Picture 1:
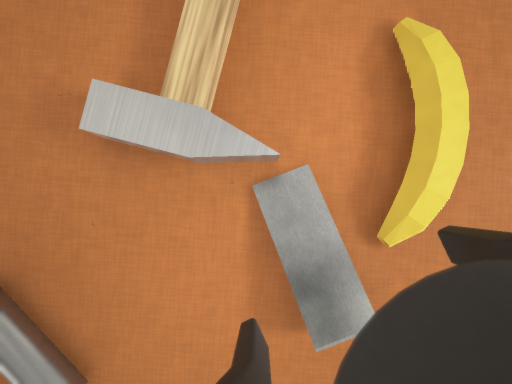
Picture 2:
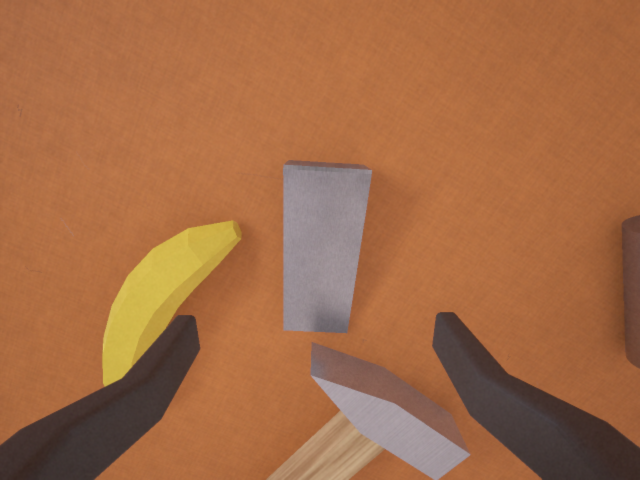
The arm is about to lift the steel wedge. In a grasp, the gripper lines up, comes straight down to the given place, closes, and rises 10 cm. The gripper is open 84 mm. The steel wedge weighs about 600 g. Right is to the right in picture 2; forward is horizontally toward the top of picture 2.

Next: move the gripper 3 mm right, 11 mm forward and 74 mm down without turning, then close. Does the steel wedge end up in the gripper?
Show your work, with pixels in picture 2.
Open fingertips: (248, 238) and (396, 236)
Their height above the table: 14 mm
Way in: clear.
The fingers overlap it by 8 mm from their tips.
Width at the pads: 43 mm
Once gripped, the pads press on it head-on.
Weight: about 600 g
Center of mass: (322, 235), 1 mm horizontally from the middle of where it's gripped
The pads can hold that.
Answer: Yes
